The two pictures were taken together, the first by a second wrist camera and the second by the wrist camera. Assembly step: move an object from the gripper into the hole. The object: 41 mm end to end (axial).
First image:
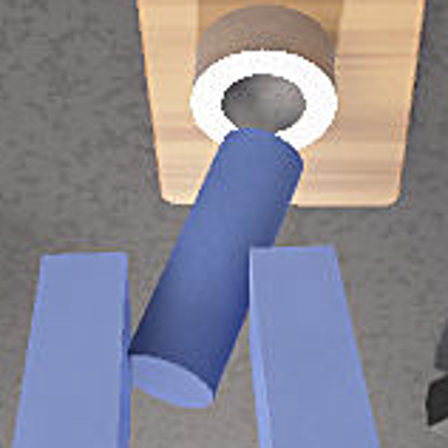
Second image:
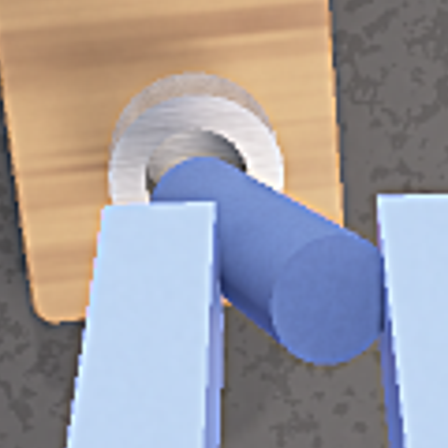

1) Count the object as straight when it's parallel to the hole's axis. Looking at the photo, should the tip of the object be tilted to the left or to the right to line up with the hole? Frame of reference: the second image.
To the right.
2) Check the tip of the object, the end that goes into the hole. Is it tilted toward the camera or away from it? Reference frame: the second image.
Away from it
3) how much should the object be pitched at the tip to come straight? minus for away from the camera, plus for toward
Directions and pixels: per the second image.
+5.1°
